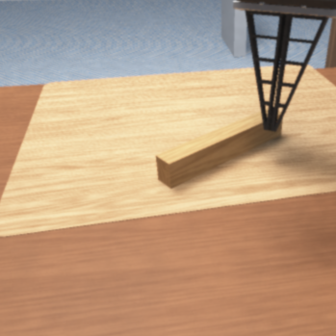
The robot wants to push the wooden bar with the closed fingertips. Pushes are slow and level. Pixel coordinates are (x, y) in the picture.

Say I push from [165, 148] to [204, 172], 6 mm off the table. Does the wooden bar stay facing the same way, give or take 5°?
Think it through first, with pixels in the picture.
In the picture, it goes mostly right.
The center of mass is at [225, 143]. Projected to the push's height, it's at [225, 150].
The push's line passes below the center of mass.
Pushing right, below the center of mass, turns it counterclockwise.
Answer: No
